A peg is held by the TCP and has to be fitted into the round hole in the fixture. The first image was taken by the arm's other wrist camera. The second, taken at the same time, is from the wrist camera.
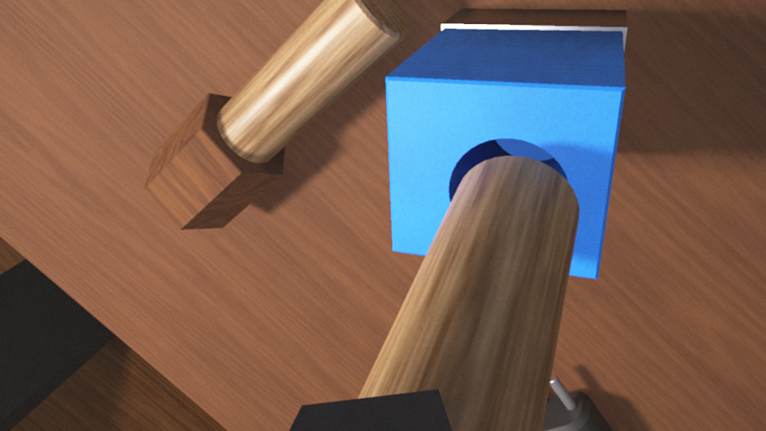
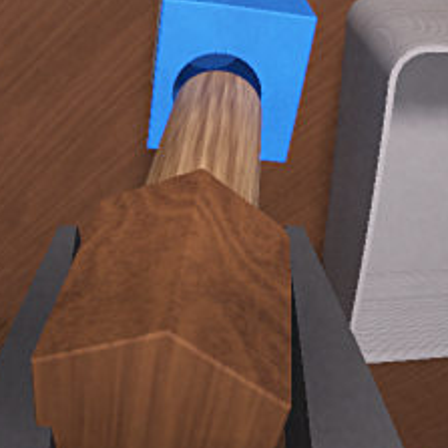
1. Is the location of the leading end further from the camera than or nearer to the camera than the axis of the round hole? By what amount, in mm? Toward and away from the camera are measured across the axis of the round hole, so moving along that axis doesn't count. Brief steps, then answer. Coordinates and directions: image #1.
Image #1: leading end at [516, 206], round hole at [507, 195]
Image #2: leading end at [218, 111], round hole at [217, 94]
Let g be the gap along the axis, d the offset away from image #1's camera, and s the offset to the right in image #1
s ≈ 2.6 mm
In image #1 it looks 1.7 mm out along the axis: 0.45 g + 0.9 d - 0.02 s = 1.7
In image #2 it looks 5.0 mm out along the axis: 0.42 g - 0.42 d + 0.81 s = 5.0
Solving: g = 5.9 mm, d = -1.0 mm
Final answer: nearer, 1.0 mm

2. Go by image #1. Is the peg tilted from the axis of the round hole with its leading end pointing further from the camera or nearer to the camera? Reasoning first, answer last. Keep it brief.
Leading end at [516, 206]
50 mm back along its center line: [460, 381]
If it were straight, that would be at [471, 352]
The difference has a component of 33.6 px further from the camera
At about 4.88 px/mm, that's 33.6 / 4.88 = 6.9 mm
Its back end leans asin(6.9 / 50) = 8° that way, so its leading end points nearer to the camera
Final answer: nearer
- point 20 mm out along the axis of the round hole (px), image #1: [493, 237]
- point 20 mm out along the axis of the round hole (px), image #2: [220, 123]
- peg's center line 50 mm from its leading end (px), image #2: [201, 194]
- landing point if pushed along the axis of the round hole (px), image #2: [217, 102]
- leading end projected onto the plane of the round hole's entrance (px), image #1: [520, 194]

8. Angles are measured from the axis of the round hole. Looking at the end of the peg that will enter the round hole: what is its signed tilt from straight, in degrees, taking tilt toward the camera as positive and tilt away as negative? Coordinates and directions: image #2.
-4°

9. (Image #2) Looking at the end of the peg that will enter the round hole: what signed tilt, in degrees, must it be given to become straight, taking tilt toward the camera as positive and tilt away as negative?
4°
